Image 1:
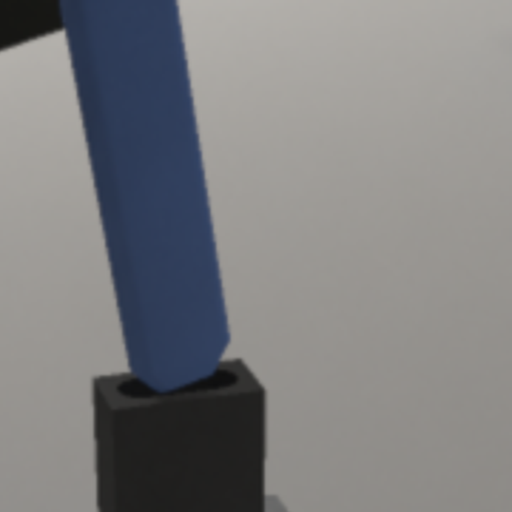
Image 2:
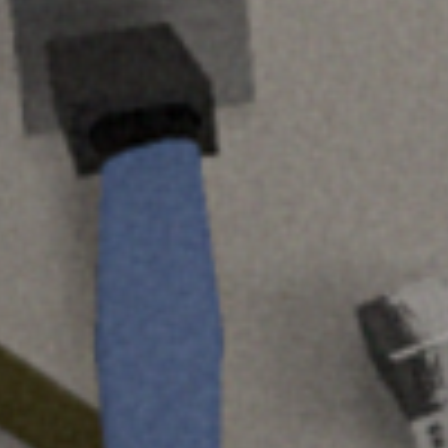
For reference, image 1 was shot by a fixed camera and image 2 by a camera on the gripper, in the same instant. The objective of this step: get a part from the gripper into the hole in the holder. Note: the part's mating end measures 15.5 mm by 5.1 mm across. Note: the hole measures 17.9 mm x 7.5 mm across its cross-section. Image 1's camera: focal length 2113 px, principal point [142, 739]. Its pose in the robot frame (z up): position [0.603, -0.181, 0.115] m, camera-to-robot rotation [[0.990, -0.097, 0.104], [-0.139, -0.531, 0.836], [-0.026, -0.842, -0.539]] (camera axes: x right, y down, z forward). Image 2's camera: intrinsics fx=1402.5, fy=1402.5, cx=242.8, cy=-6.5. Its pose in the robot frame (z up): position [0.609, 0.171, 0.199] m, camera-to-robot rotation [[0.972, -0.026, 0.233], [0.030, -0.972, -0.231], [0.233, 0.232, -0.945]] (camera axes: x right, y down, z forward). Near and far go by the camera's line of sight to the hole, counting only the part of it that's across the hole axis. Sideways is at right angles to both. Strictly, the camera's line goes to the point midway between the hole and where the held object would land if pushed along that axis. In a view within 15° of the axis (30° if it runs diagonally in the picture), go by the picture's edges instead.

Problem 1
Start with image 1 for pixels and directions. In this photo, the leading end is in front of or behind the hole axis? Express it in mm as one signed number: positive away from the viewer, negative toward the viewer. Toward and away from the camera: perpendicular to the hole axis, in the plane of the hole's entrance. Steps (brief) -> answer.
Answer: Image 1: leading end at [184, 379], hole at [178, 383]
Image 2: leading end at [150, 154], hole at [145, 129]
Let g be the gap along the axis, d the offset away from image 1's camera, and s the offset to the right in image 1
s ≈ 0.9 mm
In image 1 it looks 0.6 mm out along the axis: 0.92 g + 0.39 d = 0.6
In image 2 it looks 3.7 mm out along the axis: 0.36 g - 0.76 d + 0.53 s = 3.7
Solving: g = 2.0 mm, d = -3.3 mm
Answer: -3.3
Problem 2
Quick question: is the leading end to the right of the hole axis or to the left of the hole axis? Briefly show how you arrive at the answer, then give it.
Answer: Leading end at [184, 379], hole at [178, 383]
Gap along the axis ≈ 2.0 mm
Pushed straight in, it lands at [184, 392]
Its miss has a component of 6.5 px to the right
Scale that way ≈ 6.98 px/mm
Offset = 6.5 / 6.98 = 0.9 mm
Answer: right
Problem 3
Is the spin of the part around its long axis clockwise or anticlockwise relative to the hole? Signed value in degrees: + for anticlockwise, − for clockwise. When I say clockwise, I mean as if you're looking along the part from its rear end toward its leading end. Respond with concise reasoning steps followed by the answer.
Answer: Across its leading end, its midline runs from [155, 390] to [213, 368]
Matched to the hole, that would run from [153, 387] to [215, 370]
So it's rolled about 10° anticlockwise
Answer: 10
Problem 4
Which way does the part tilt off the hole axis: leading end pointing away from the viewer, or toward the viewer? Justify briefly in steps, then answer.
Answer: If it were straight, the part would be seen about 67° from end-on
It's seen about 63° from end-on
Its rear end leans 67 - 63 = 4° toward the viewer, so its leading end points away from the viewer
Answer: away
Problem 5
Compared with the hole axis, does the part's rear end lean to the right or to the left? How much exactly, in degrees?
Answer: 8 deg left
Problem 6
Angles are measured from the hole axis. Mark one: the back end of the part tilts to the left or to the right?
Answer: left
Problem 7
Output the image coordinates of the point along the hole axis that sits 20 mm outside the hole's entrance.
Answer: [175, 248]
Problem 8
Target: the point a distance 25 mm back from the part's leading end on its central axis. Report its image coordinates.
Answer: [156, 214]
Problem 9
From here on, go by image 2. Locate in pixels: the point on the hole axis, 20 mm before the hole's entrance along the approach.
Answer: [168, 175]
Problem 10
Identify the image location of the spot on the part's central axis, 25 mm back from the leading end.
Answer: [153, 227]
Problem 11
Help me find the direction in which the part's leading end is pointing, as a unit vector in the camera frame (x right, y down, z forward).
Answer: [-0.08, -0.29, 0.95]
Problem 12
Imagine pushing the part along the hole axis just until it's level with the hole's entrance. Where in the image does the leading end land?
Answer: [147, 150]
